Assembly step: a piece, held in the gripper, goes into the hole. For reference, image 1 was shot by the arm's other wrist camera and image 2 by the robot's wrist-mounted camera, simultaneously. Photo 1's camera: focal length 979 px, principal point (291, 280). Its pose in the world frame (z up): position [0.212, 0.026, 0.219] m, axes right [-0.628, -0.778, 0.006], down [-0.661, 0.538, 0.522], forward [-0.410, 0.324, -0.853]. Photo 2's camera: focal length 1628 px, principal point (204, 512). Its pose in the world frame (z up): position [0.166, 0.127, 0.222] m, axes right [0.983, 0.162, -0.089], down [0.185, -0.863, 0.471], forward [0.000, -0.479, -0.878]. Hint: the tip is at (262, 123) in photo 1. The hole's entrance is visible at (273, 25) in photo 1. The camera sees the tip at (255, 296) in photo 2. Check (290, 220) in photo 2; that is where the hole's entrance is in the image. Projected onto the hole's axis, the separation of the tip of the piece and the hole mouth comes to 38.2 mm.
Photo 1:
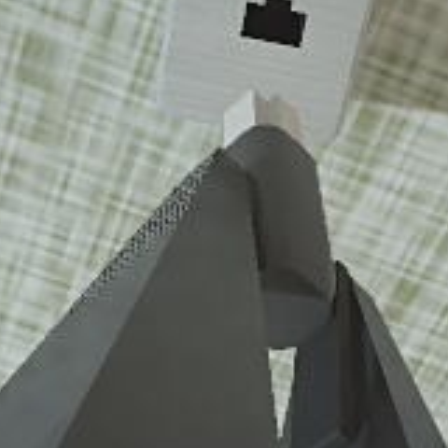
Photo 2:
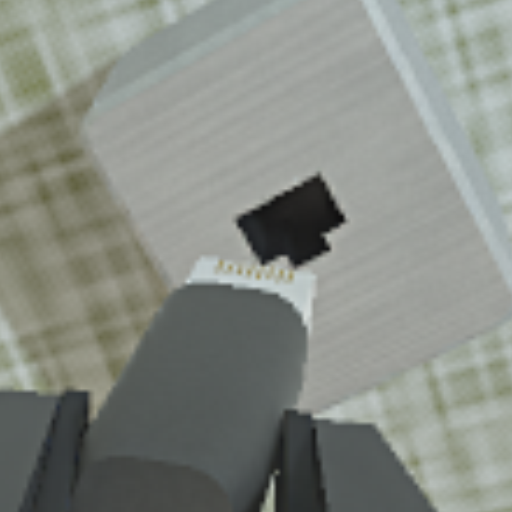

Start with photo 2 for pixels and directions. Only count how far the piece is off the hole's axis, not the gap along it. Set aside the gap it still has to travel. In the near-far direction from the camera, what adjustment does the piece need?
Move it farther from the camera.
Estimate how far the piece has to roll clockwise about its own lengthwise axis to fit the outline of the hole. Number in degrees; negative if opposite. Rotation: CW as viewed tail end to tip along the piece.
-35
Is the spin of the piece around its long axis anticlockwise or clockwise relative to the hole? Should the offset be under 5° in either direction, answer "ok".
clockwise
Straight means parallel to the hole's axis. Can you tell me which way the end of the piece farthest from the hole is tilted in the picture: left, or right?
Left
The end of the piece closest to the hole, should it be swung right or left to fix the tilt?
It should be swung left.
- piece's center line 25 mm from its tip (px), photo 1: (269, 202)
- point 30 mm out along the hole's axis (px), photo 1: (272, 78)
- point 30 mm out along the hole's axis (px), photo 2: (278, 309)
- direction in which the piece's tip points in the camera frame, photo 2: [0.18, -0.45, 0.87]
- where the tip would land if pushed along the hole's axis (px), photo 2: (274, 183)
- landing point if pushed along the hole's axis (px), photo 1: (266, 48)
